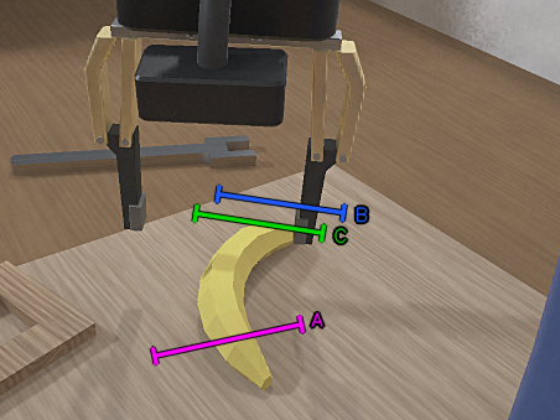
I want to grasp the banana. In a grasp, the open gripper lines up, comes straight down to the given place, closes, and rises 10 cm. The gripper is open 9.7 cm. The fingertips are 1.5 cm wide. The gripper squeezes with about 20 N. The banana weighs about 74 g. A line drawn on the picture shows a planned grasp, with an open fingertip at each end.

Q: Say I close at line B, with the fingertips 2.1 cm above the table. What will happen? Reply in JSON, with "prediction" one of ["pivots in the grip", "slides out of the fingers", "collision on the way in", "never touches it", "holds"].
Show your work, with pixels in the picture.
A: Open fingertips: [218, 194] and [343, 212]
Way in: clear.
Between the pads: nothing. They close 2.1 cm to the side of it.
Answer: {"prediction": "never touches it"}
